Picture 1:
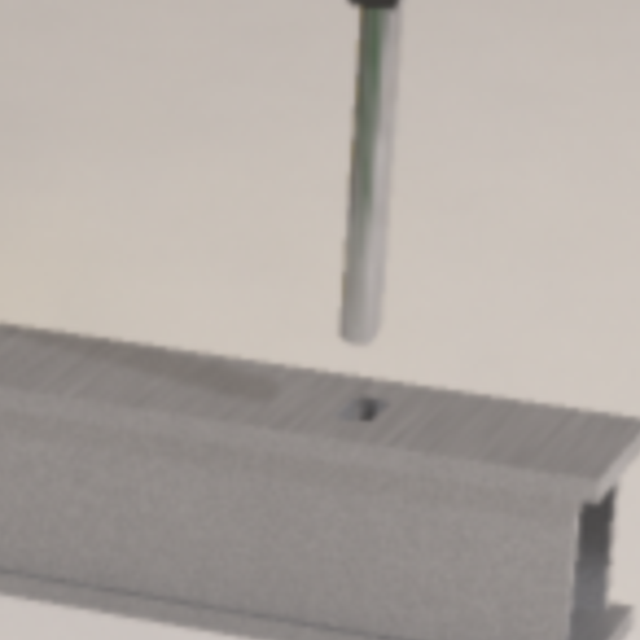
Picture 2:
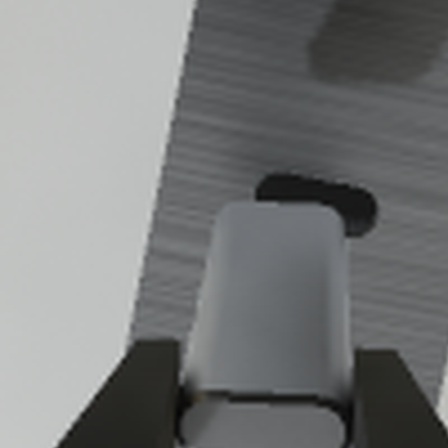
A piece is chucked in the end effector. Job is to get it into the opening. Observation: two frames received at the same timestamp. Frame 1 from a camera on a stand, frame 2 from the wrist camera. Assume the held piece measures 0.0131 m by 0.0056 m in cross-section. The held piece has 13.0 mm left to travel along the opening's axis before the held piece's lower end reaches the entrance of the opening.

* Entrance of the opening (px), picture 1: (362, 409)
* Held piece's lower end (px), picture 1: (360, 333)
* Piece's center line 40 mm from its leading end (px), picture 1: (377, 75)
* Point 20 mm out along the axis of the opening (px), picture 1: (371, 283)
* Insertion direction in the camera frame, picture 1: [-0.02, 0.96, 0.27]
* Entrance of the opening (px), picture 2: (316, 205)
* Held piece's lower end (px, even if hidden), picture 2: (280, 227)
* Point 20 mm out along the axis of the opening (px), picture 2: (317, 254)
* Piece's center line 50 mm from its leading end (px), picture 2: (267, 384)
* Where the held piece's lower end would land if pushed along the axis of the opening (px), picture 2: (281, 197)
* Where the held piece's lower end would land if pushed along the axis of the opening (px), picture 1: (354, 415)
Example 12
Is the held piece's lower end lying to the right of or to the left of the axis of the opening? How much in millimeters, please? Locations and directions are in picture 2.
Left, 3.7 mm
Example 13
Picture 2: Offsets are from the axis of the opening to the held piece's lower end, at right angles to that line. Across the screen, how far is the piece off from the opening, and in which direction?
3.7 mm to the left
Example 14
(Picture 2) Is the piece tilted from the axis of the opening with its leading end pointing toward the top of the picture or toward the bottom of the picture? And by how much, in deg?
0°
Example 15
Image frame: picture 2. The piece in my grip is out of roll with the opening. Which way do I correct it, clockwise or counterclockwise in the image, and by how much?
Clockwise, by 9°.
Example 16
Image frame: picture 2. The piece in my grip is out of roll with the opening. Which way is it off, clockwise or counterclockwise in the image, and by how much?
Counterclockwise, by 9°.
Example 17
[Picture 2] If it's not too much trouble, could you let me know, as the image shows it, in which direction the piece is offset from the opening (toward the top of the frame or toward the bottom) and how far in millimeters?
Toward the top of the frame, 0.9 mm
